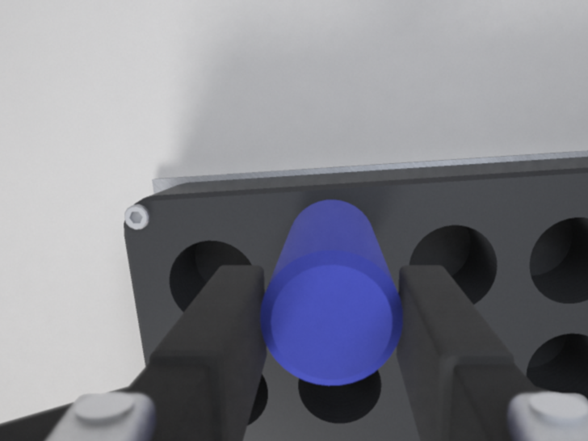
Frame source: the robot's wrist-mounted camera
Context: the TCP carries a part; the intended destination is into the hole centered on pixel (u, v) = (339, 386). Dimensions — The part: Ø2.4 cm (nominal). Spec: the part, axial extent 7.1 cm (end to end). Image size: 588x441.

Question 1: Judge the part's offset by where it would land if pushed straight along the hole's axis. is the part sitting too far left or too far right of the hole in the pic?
too far left
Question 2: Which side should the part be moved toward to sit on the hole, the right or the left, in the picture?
right
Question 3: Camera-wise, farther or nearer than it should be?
Nearer
